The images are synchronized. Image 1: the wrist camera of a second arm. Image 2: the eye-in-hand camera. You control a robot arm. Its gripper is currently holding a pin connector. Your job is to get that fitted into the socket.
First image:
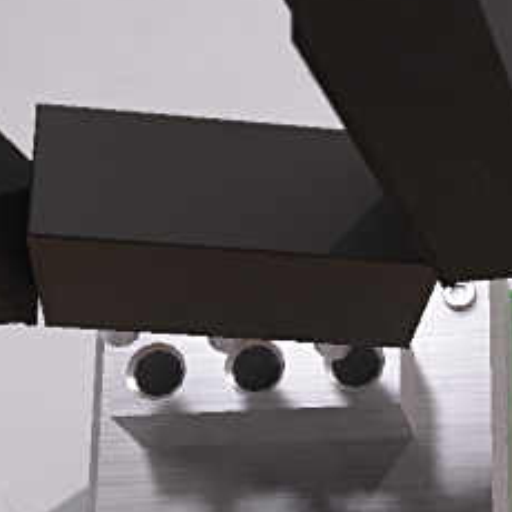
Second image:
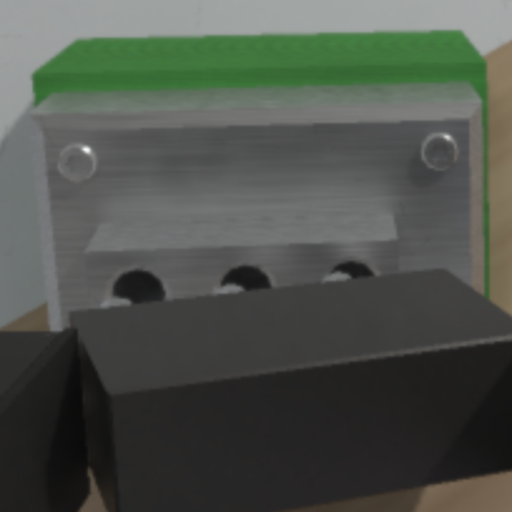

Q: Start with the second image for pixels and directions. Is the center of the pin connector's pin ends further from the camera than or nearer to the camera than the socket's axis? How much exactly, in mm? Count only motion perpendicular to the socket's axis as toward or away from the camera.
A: 0.7 mm nearer

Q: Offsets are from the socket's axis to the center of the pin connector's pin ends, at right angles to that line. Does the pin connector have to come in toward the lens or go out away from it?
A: out

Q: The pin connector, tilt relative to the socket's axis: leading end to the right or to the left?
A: left

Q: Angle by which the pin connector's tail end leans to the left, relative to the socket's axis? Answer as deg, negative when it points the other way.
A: -16

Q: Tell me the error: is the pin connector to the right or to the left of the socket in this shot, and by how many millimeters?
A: To the left, 1.4 millimeters

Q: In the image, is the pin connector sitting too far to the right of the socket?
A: No

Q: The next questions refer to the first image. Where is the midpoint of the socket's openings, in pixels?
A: (254, 366)

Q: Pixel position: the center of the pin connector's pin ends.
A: (227, 334)

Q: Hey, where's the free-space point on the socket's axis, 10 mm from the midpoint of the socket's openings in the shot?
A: (233, 336)

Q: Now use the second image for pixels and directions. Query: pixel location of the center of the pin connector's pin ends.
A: (230, 305)

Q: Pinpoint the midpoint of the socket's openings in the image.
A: (245, 292)

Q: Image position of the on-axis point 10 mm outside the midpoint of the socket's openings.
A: (241, 318)

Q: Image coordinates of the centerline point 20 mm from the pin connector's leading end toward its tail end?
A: (278, 364)

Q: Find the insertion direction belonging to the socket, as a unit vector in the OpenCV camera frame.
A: [-0.12, -0.28, 0.95]

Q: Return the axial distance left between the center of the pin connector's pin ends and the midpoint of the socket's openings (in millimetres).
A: 8.2

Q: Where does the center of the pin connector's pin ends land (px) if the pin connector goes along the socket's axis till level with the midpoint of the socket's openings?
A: (234, 284)

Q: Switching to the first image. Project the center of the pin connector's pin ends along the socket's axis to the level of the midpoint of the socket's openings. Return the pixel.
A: (244, 359)
